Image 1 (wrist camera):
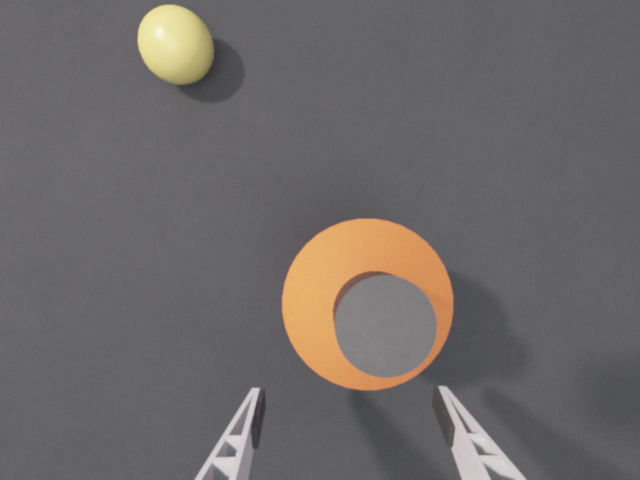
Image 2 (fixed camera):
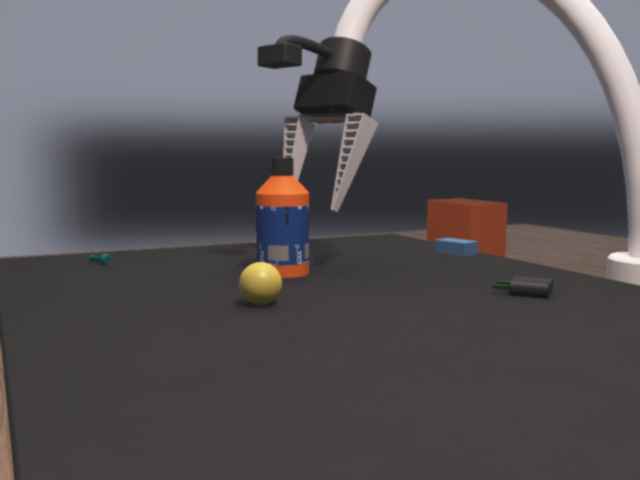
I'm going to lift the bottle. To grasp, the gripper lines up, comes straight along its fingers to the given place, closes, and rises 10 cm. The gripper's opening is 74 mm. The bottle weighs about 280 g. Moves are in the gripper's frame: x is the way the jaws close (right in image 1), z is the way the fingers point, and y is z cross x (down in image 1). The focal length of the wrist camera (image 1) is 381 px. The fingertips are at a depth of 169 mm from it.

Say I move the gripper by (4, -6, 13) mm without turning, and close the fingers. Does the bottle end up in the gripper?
No
